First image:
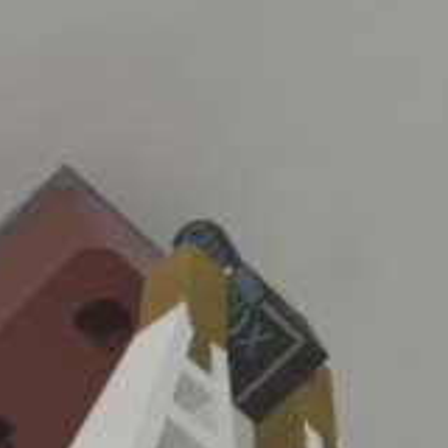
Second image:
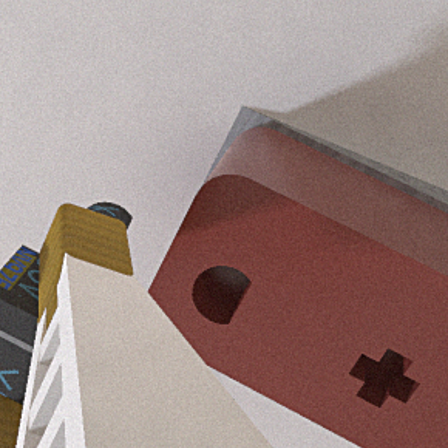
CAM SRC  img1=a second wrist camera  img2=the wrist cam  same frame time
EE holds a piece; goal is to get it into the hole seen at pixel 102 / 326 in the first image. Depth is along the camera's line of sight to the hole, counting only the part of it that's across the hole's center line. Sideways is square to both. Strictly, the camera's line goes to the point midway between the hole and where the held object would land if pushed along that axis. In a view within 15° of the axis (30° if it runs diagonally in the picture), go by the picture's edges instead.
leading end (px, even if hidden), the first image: (199, 247)
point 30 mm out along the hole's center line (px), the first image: (136, 408)
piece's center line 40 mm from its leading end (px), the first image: (255, 352)
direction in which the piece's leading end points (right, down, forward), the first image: [-0.22, -0.39, 0.89]
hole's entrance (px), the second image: (223, 295)
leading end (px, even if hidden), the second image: (107, 230)
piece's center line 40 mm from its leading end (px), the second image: (29, 343)
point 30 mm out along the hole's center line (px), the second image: (185, 380)
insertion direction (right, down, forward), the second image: [0.34, -0.36, 0.87]
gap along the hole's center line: 1.7 mm
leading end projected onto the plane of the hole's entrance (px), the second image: (110, 226)
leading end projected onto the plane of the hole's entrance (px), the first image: (197, 243)
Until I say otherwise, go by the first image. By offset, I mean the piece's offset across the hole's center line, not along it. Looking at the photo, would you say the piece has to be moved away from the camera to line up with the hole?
Yes
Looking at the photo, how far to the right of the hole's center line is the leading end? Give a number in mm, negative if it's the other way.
20.8
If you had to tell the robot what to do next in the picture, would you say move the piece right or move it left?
I'd say move it left.
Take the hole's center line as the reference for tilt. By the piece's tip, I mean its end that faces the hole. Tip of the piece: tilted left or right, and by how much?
Right by 3°
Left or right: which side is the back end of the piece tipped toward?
Left
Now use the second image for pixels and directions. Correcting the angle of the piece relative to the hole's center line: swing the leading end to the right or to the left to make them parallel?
right
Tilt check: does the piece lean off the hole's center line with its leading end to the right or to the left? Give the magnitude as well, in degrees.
left, 2°
